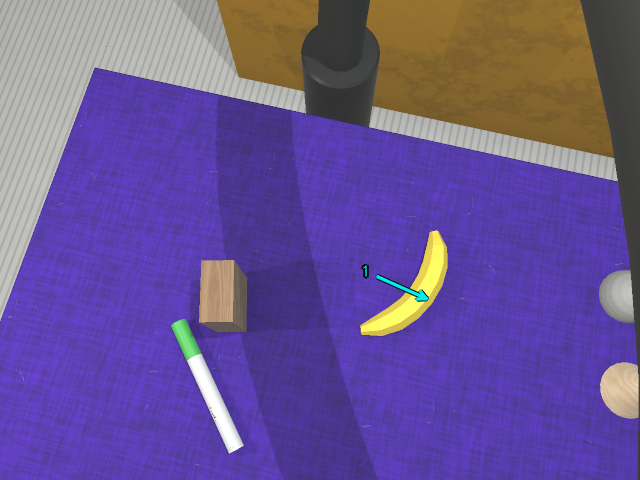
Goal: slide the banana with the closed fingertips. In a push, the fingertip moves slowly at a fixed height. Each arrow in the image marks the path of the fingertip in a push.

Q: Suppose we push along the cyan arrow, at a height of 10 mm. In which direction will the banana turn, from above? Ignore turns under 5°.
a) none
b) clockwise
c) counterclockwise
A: c

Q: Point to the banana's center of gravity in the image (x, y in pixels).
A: (416, 291)
